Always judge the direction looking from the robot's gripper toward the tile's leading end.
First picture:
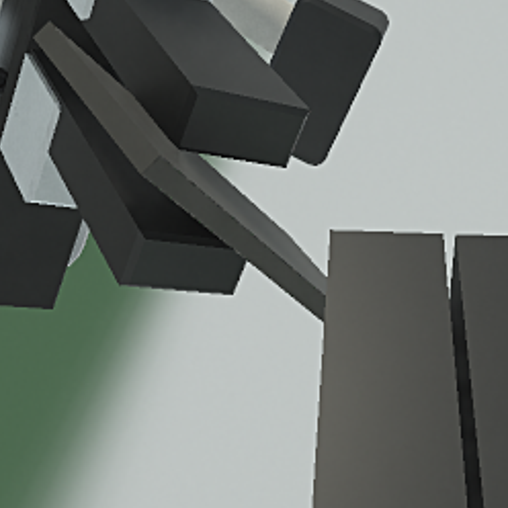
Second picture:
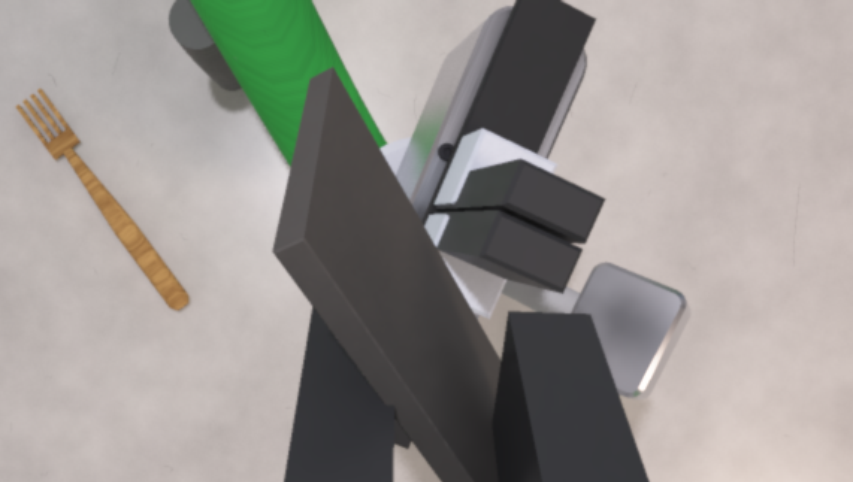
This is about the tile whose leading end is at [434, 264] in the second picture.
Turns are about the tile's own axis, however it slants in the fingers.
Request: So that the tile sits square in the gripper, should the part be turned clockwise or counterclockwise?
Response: clockwise
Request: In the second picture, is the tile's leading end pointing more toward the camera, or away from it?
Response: away
